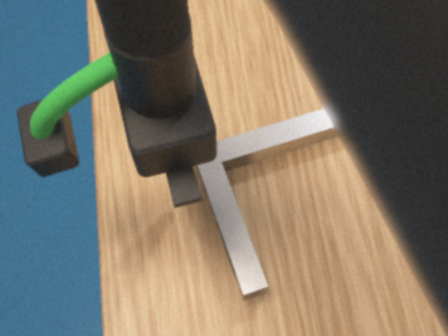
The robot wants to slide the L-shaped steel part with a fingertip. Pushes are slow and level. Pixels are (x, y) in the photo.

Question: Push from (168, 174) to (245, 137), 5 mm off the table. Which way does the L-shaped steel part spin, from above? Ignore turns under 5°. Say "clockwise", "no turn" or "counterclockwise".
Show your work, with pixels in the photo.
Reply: In the photo, it goes mostly right.
The center of mass is at (262, 173).
The push's line passes above the center of mass.
Pushing right, above the center of mass, turns it clockwise.
Answer: clockwise
